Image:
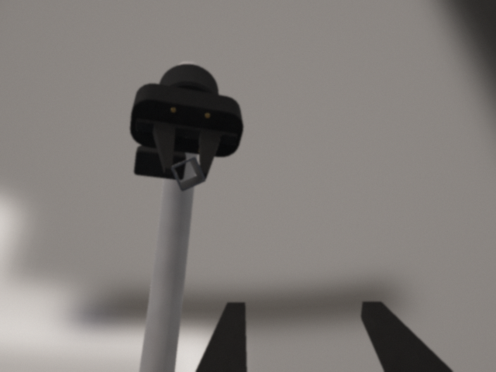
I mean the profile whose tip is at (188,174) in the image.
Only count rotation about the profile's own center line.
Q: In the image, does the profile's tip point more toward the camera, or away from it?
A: toward
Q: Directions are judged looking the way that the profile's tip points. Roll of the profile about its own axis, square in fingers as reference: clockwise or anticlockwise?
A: clockwise
